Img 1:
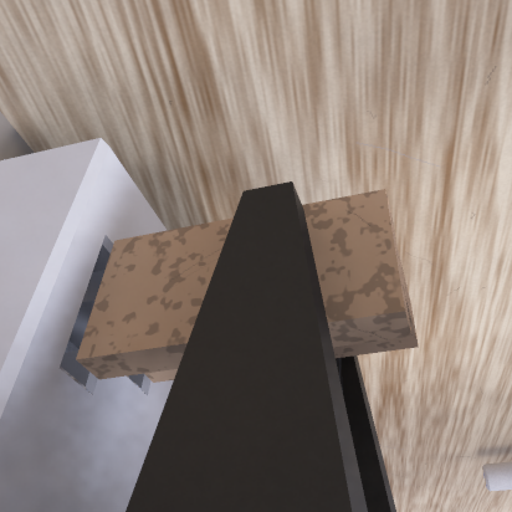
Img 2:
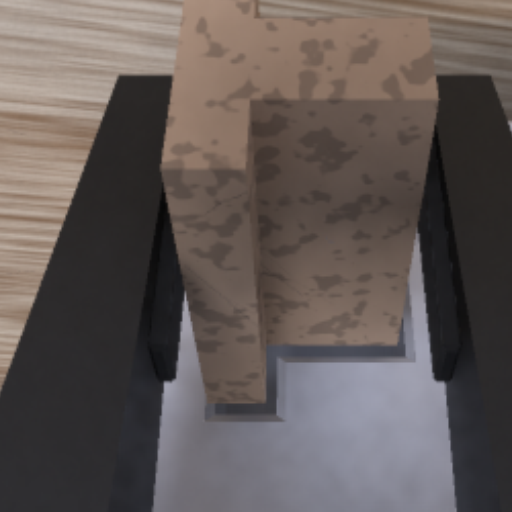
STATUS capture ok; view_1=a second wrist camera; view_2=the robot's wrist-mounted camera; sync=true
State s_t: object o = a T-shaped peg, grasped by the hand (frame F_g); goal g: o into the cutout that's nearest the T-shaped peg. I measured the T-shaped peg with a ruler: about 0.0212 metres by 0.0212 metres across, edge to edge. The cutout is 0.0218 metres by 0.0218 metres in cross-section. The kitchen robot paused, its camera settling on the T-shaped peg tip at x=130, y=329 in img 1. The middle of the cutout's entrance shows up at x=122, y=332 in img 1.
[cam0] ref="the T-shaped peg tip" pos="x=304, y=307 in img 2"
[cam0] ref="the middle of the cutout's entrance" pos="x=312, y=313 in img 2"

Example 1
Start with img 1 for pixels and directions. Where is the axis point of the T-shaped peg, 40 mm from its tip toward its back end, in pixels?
x=367, y=292
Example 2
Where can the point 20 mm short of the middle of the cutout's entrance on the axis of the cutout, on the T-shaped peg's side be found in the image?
x=234, y=315
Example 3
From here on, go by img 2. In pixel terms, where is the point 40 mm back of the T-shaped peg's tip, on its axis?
x=304, y=100
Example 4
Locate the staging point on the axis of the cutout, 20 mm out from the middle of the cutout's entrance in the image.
x=313, y=227
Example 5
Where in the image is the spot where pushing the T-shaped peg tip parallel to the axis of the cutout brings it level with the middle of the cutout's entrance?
x=304, y=315
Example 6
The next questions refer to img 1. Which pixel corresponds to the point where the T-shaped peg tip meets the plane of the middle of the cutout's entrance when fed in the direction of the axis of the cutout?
x=119, y=331
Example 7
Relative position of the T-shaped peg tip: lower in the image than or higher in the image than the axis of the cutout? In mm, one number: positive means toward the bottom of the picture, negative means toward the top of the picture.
-0.4
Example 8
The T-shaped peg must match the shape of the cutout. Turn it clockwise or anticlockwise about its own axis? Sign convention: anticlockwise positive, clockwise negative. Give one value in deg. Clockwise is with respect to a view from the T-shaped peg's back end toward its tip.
0
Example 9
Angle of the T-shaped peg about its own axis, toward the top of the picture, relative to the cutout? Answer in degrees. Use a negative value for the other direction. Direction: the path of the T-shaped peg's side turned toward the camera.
0
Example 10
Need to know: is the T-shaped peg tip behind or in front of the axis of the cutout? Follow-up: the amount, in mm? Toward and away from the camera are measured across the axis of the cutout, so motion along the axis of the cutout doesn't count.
In front, 0.8 mm
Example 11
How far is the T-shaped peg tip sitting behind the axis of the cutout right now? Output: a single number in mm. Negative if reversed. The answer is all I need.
-0.8
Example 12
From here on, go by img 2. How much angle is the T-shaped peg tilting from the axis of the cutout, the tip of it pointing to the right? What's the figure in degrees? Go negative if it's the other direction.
0
